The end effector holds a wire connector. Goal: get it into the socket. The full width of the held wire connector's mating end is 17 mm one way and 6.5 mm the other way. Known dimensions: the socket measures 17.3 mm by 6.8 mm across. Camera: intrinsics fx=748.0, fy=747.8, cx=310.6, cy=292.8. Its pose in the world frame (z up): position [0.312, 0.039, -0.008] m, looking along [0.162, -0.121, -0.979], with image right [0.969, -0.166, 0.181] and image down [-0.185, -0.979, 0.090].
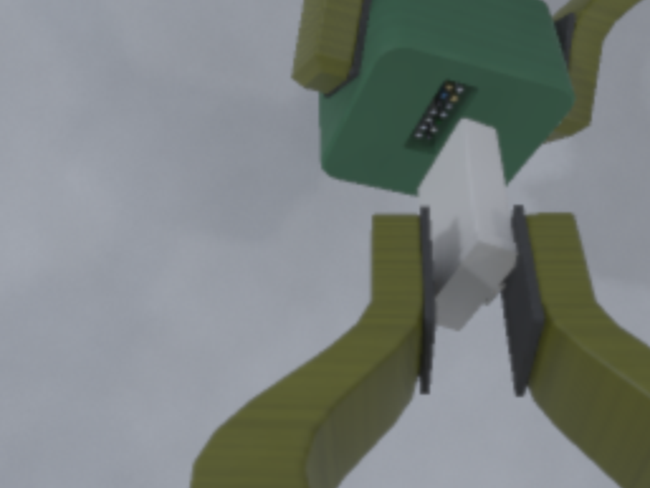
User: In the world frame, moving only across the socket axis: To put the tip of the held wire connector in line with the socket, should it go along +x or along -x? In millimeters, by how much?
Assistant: -x, 1.8 mm

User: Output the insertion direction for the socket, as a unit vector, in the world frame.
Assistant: [0.23, 0.76, -0.61]

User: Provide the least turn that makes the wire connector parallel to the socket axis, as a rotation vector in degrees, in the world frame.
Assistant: [9, 2, 5]

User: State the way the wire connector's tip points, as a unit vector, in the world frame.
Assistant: [0.31, 0.64, -0.71]

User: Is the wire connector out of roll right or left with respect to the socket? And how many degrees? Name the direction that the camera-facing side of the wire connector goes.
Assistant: Right, 1°

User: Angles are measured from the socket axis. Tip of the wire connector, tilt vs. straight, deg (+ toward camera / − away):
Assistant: -10°

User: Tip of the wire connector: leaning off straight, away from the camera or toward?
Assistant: Away

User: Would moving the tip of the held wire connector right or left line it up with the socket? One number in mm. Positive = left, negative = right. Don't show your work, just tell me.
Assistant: 1.6

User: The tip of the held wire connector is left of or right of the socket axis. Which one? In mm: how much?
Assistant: Right, 1.6 mm

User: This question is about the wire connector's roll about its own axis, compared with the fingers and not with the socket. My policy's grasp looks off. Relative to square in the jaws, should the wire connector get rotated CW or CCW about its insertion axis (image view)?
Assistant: CCW

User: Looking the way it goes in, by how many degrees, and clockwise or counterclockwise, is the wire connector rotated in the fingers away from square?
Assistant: It's rotated 23° clockwise away from square.

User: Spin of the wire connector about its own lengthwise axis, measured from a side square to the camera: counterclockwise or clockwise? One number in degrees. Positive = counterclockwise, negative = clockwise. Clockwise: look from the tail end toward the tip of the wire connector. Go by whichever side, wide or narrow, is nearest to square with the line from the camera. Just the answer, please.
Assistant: -32
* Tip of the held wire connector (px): (455, 160)
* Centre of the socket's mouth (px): (439, 119)
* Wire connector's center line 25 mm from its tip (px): (466, 265)
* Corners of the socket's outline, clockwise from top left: (445, 78), (480, 88), (434, 155), (402, 147)
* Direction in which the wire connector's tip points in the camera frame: [0.06, -0.75, 0.66]
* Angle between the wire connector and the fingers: 0°
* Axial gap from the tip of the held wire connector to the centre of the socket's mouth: 9.1 mm
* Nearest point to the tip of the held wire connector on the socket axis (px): (445, 157)
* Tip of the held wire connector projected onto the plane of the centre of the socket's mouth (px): (449, 122)
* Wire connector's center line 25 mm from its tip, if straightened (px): (474, 281)
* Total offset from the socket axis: 2.0 mm
